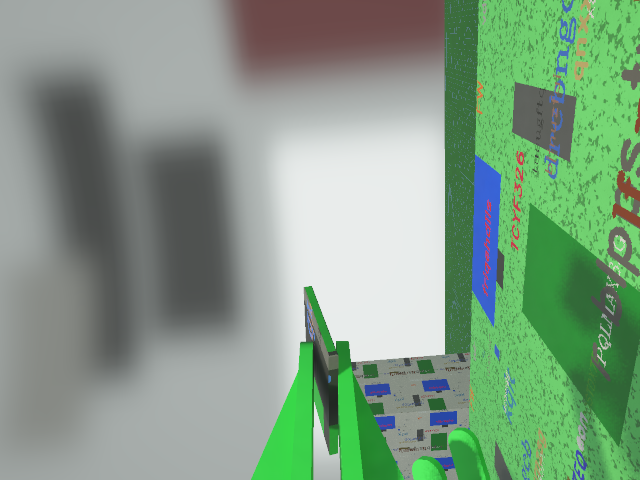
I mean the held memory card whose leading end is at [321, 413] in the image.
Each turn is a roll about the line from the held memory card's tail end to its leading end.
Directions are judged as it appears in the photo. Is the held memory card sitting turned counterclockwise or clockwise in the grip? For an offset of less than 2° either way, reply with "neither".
Counterclockwise

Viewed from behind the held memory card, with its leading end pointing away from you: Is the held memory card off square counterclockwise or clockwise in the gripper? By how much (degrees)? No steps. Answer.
Counterclockwise, 13°
